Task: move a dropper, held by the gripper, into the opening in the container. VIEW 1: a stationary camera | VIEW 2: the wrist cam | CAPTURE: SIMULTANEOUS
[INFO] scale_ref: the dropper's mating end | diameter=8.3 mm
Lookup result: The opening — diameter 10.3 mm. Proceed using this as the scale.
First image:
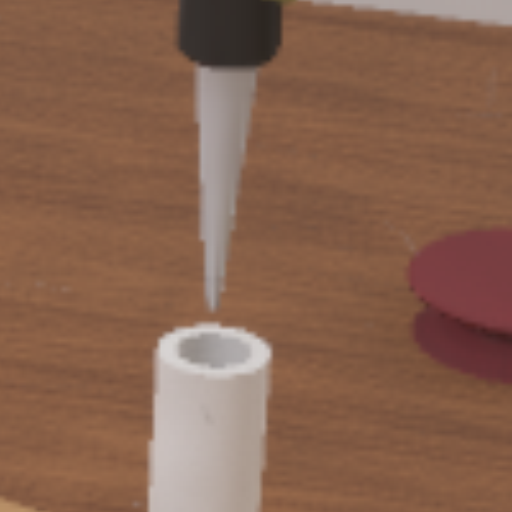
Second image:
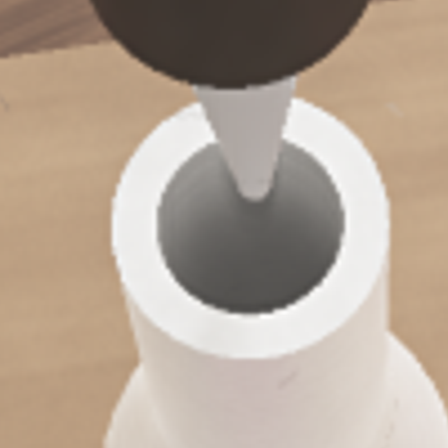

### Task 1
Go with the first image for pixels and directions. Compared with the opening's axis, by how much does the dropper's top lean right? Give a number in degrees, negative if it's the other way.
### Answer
0
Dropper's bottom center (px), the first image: (212, 306)
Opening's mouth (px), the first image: (213, 350)
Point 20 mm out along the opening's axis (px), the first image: (222, 213)
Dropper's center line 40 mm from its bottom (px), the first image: (229, 23)
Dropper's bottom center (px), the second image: (254, 184)
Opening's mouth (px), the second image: (250, 223)
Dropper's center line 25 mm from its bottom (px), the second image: (239, 33)
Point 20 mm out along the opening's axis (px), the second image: (237, 112)
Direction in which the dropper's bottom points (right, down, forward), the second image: [-0.04, 0.35, 0.94]
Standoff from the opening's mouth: 6.4 mm
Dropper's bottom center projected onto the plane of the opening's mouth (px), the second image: (258, 218)
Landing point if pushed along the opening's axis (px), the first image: (209, 350)
